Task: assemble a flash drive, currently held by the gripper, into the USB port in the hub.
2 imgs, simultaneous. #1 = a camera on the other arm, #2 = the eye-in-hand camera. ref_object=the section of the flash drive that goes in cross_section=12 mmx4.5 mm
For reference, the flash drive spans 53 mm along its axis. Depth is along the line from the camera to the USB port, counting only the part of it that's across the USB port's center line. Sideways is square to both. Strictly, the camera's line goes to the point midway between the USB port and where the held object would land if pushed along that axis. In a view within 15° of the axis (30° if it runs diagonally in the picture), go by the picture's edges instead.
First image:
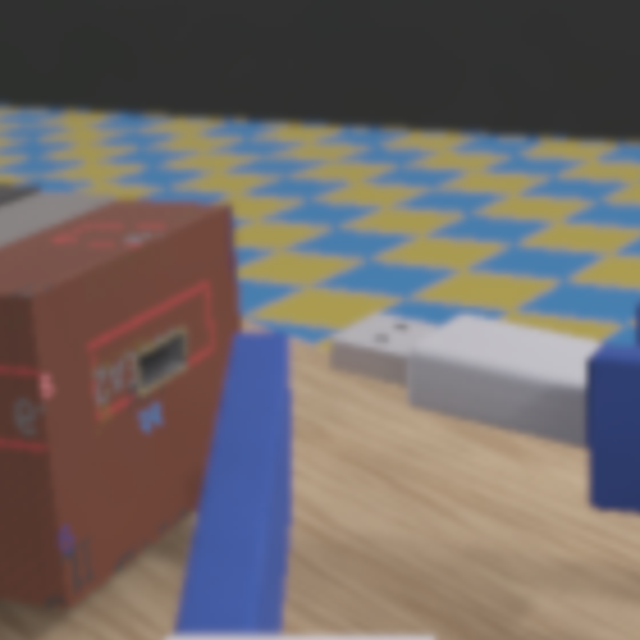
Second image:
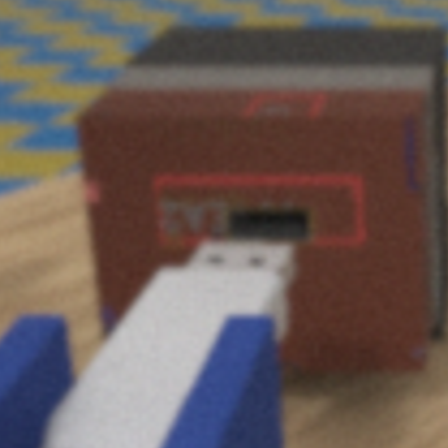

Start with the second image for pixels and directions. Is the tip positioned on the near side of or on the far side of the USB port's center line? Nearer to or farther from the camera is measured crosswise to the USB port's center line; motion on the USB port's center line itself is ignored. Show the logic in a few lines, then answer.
The second image: tip at (249, 258), USB port at (269, 225)
The first image: tip at (352, 340), USB port at (162, 360)
Let g be the gap along the axis, d the offset away from the second image's camera, and s the offset to the right in the second image
s ≈ -0.3 mm
In the second image it looks 5.1 mm out along the axis: 0.35 g + 0.94 d = 5.1
In the first image it looks 24.1 mm out along the axis: 0.86 g - 0.08 d + 0.5 s = 24.1
Solving: g = 27.7 mm, d = -4.9 mm
Answer: near side

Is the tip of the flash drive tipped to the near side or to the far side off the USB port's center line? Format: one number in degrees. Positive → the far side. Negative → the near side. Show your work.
If it were straight, the flash drive would be seen about 22° from end-on
It's seen about 30° from end-on
Its rear end leans 30 - 22 = 8° to the far side, so its tip points to the near side
Answer: -8

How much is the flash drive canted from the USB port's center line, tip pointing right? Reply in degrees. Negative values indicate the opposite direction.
2

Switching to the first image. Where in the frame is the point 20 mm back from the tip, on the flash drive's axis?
(492, 372)

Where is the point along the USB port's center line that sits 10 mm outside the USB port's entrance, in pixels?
(227, 366)

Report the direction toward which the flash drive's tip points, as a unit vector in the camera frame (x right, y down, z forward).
[-0.87, -0.20, 0.45]

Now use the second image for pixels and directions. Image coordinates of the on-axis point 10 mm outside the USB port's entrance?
(258, 246)

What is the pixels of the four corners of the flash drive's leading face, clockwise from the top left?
(203, 241), (292, 244), (295, 275), (207, 272)

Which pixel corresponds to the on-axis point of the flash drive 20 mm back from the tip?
(205, 328)

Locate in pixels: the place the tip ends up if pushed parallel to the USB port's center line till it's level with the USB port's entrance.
(282, 197)

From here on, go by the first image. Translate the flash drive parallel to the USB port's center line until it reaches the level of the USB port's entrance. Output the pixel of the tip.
(167, 325)
